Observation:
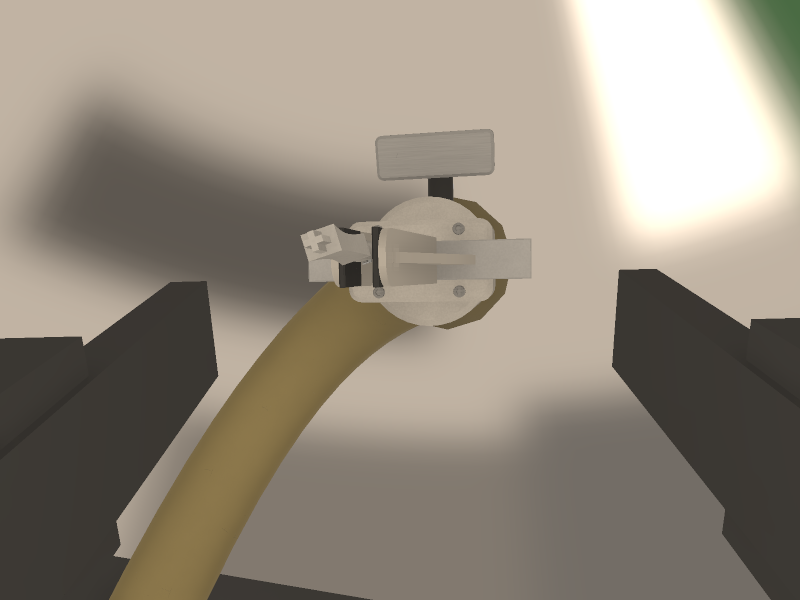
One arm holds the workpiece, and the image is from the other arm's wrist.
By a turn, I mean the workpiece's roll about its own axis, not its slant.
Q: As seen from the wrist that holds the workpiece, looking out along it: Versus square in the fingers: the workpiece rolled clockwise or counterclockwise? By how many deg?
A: 17° clockwise

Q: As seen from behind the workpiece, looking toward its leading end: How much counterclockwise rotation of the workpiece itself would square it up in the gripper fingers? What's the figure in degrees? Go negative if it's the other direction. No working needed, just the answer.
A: 17
